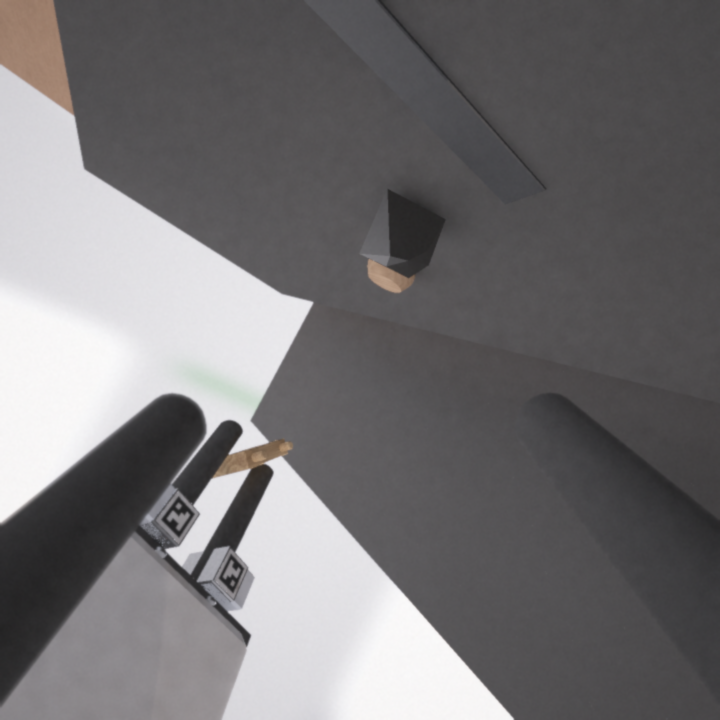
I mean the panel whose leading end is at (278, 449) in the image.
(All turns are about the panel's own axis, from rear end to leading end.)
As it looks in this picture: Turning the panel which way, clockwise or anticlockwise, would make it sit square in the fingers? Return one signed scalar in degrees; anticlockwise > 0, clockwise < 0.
31.1
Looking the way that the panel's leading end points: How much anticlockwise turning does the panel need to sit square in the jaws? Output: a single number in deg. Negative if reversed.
-31.1
